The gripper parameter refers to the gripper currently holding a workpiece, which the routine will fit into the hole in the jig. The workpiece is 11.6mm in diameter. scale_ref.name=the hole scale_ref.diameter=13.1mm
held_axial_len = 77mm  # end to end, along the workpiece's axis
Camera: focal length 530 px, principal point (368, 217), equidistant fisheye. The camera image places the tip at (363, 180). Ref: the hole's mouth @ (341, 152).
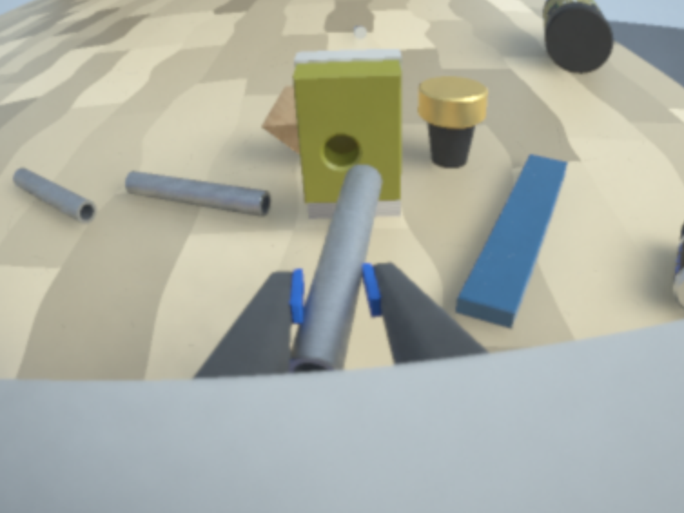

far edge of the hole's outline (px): (341, 168)
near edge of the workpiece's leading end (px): (363, 164)
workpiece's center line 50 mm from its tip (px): (335, 286)
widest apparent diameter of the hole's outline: 36 px
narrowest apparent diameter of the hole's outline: 32 px
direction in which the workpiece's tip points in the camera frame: [0.12, -0.56, 0.82]
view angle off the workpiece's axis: 31 degrees
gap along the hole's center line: 27.7 mm
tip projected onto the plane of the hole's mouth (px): (362, 142)
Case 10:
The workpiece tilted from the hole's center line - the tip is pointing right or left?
right
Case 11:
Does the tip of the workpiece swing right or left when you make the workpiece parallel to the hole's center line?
left
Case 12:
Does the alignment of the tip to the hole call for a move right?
no
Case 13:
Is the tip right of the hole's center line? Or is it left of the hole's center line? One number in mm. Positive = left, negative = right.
-7.6
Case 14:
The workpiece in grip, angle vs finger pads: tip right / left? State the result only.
right
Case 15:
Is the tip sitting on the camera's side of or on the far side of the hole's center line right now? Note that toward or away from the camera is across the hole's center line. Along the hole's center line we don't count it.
camera's side
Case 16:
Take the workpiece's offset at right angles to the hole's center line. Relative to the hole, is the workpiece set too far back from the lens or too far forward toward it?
Too far forward toward the lens, 4.2 mm.
